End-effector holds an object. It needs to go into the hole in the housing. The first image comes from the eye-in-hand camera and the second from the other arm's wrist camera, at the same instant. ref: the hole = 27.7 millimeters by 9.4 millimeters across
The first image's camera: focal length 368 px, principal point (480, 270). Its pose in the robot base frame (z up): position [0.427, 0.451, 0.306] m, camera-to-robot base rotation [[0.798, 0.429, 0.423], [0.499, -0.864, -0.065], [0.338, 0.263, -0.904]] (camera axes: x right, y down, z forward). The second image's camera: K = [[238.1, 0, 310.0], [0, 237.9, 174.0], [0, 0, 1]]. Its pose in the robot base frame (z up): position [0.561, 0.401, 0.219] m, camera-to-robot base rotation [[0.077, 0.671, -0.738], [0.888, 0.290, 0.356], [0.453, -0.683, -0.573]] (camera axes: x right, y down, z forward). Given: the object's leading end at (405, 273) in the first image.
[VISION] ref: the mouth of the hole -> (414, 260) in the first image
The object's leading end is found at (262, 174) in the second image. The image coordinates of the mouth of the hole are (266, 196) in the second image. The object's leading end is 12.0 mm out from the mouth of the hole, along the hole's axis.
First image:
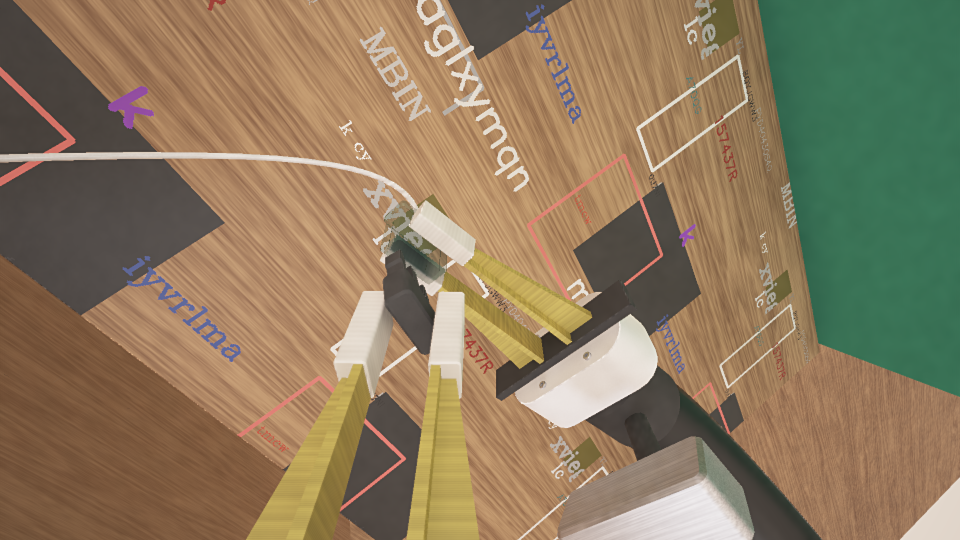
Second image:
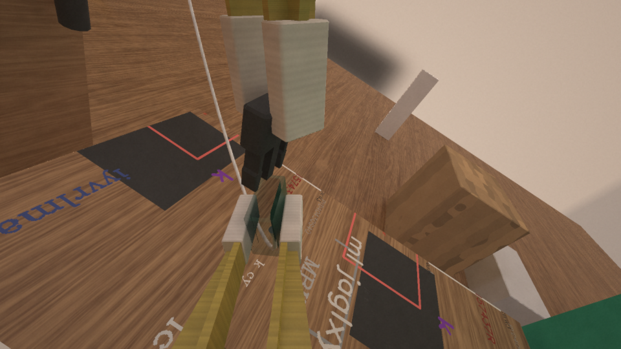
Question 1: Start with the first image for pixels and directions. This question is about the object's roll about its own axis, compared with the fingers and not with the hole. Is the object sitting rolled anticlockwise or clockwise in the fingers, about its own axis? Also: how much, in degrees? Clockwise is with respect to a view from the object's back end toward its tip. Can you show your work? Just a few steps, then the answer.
Across its tip, its midline runs from (398, 277) to (413, 269)
Square in the fingers, that would run from (396, 274) to (414, 272)
So it's rolled about 25° anticlockwise
So: Anticlockwise, 25 degrees
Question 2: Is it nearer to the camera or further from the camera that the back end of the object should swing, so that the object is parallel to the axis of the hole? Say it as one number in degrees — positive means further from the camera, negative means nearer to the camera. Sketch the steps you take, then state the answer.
Tip at (405, 273)
30 mm back along its center line: (413, 308)
If it were straight, that would be at (398, 321)
The difference has a component of 12.7 px nearer to the camera
At about 1.74 px/mm, that's 12.7 / 1.74 = 7.3 mm
Its back end leans asin(7.3 / 30) = 14° that way, so its tip points further from the camera
So: 14
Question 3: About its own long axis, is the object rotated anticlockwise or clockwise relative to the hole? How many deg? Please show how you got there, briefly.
Across its tip, its midline runs from (398, 277) to (413, 269)
Matched to the hole, that would run from (399, 279) to (411, 267)
So it's rolled about 20° clockwise
So: Clockwise, 20 degrees
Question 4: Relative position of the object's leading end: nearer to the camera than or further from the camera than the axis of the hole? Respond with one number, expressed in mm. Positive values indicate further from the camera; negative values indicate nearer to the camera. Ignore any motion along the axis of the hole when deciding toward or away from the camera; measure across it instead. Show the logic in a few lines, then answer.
The first image: tip at (405, 273), hole at (414, 260)
The second image: tip at (262, 174), hole at (266, 196)
Let g be the gap along the axis, d the offset away from the first image's camera, and s the offset to the right in the first image
s ≈ -3.3 mm
In the first image it looks 6.4 mm out along the axis: 0.62 g + 0.78 d + 0.01 s = 6.4
In the second image it looks 10.8 mm out along the axis: 0.69 g - 0.15 d - 0.71 s = 10.8
Solving: g = 12.0 mm, d = -1.3 mm
So: -1.3
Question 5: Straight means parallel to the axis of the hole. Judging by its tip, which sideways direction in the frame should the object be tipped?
Right
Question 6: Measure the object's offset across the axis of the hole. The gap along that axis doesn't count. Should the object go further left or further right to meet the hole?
right
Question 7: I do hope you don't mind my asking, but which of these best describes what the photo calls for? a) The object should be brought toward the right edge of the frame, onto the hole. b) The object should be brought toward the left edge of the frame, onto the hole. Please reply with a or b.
a
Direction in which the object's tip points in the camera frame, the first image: [-0.27, -0.45, 0.85]
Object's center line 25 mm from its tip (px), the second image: (271, 133)
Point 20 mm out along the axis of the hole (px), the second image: (259, 166)
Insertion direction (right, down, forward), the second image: [0.02, 0.74, 0.67]
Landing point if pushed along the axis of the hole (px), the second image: (266, 191)
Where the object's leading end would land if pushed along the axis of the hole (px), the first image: (407, 257)
